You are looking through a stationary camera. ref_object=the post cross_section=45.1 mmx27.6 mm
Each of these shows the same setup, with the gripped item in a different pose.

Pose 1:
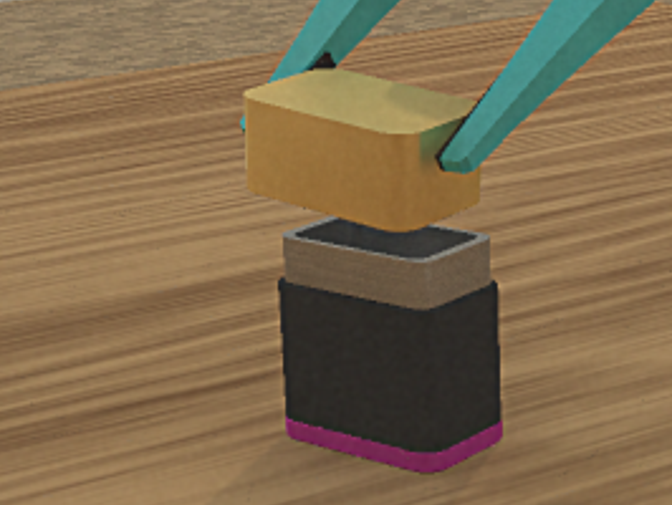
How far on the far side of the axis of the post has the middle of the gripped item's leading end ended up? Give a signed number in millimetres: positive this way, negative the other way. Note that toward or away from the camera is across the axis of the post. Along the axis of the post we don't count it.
-6
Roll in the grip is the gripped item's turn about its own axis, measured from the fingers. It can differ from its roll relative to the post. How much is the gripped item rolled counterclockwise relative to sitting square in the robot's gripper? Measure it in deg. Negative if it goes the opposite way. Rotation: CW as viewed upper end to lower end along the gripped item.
-0.1
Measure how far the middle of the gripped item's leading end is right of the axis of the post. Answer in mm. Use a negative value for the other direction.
-5
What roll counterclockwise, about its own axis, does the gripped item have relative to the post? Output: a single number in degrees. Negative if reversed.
0.0
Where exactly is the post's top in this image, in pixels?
(385, 235)
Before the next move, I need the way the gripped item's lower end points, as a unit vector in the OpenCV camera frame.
[-0.03, 0.91, 0.40]

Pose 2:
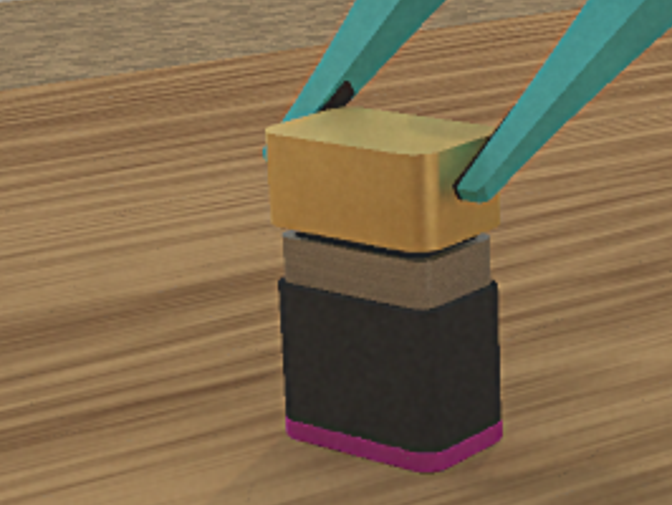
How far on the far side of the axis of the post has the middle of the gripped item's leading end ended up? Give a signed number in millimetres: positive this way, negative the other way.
0
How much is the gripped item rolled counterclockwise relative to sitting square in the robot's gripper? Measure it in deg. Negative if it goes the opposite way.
0.0
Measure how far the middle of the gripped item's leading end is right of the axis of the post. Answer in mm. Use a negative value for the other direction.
0
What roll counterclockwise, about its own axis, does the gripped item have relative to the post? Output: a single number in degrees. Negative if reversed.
0.0
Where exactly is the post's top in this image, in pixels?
(385, 235)
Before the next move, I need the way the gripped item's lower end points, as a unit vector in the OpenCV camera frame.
[0.02, 0.94, 0.33]

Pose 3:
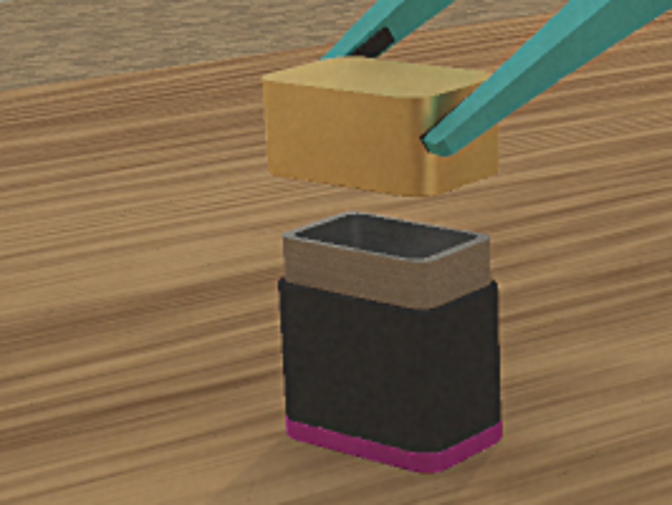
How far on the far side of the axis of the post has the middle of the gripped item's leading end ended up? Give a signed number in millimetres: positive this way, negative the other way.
0
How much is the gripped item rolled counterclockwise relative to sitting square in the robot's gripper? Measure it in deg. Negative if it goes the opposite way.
19.9
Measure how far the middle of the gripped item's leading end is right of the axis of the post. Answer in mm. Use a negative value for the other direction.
0
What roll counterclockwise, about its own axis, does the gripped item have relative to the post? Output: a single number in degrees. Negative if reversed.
0.0
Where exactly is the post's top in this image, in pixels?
(385, 235)
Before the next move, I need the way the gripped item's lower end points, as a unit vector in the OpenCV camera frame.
[0.03, 0.94, 0.33]

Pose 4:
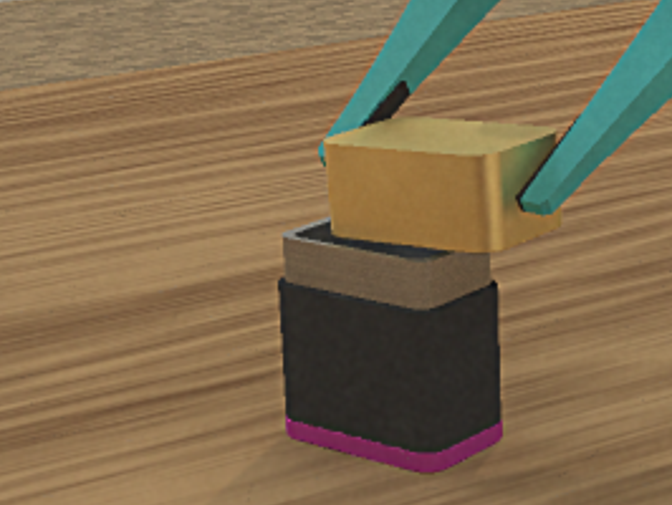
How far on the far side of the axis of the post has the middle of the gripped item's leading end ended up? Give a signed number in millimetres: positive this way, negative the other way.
-1
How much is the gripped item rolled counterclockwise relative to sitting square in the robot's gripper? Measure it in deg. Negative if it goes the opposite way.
0.0
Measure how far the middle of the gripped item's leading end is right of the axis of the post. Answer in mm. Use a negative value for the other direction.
14
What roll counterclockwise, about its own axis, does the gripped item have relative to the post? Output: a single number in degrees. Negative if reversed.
0.3
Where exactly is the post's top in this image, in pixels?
(385, 235)
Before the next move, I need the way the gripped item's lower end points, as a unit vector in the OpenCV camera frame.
[0.07, 0.95, 0.30]

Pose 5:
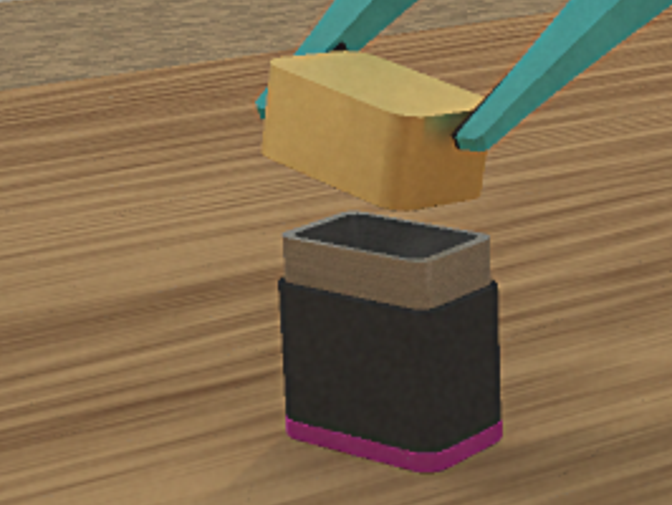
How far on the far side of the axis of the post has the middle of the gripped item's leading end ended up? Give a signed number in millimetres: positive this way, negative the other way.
10
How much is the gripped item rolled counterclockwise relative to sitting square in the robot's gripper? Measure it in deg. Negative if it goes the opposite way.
-6.2
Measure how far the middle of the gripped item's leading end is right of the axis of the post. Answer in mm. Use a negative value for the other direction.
-3
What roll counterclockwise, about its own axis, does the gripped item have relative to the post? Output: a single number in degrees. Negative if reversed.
-6.4
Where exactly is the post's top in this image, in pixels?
(385, 235)
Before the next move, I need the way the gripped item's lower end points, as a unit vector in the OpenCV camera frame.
[-0.14, 0.92, 0.37]

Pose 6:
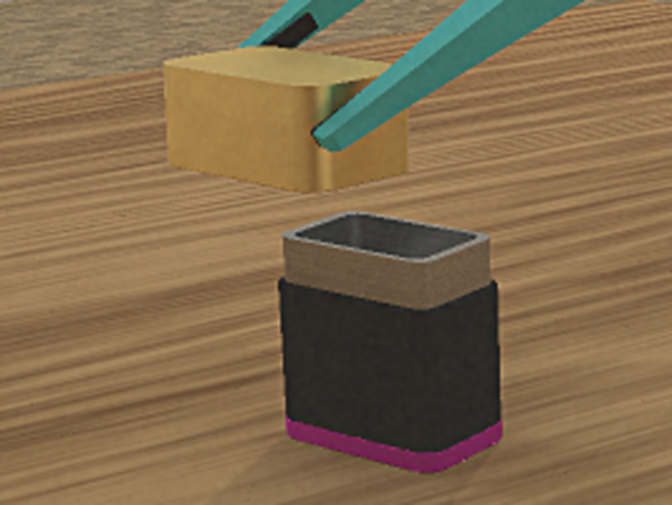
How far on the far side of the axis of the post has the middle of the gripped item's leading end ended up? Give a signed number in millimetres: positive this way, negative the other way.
-24
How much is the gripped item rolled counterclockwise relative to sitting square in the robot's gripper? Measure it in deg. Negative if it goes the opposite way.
20.1
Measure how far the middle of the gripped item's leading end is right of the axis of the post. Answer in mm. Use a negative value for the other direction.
-21
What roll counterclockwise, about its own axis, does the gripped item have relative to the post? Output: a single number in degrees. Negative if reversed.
-4.5
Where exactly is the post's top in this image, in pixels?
(385, 235)
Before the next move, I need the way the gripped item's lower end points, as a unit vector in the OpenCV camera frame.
[0.00, 0.95, 0.31]

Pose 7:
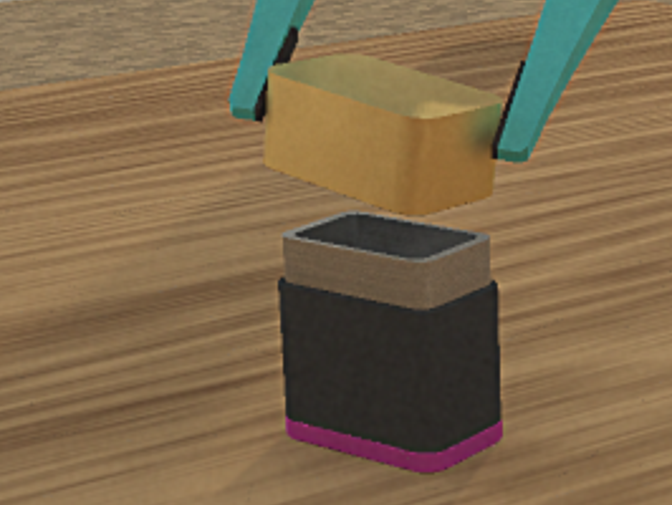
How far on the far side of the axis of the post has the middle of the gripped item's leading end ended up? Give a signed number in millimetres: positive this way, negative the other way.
-2
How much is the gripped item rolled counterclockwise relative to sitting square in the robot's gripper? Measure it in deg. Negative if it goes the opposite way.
-26.4
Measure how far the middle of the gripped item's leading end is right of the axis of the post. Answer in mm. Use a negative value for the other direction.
-1
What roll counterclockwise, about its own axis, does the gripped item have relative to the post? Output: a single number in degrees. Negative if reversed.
-2.7
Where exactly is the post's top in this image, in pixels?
(385, 235)
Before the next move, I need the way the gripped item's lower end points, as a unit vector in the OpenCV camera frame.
[-0.10, 0.92, 0.38]

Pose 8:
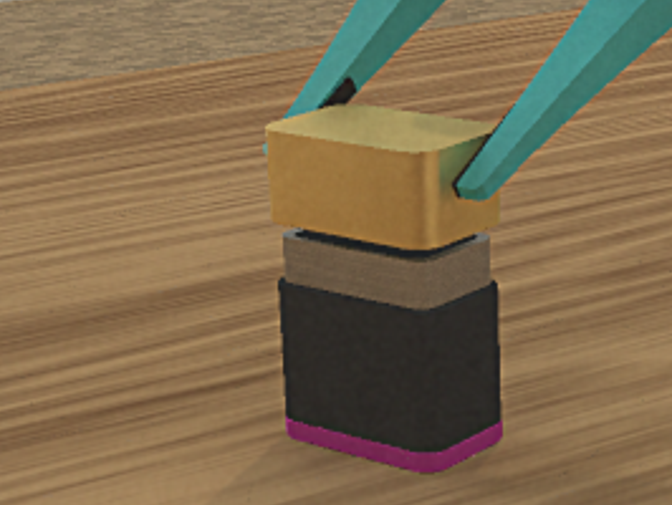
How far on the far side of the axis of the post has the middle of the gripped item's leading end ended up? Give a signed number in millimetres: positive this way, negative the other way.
0
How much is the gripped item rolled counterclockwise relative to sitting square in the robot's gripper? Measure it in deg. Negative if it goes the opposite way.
0.8
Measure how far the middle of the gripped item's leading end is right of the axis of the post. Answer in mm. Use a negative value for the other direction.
0
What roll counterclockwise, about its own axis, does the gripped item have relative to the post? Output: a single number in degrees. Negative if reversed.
0.0
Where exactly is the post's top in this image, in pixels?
(385, 235)
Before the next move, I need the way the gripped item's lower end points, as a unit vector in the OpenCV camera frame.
[0.02, 0.94, 0.34]
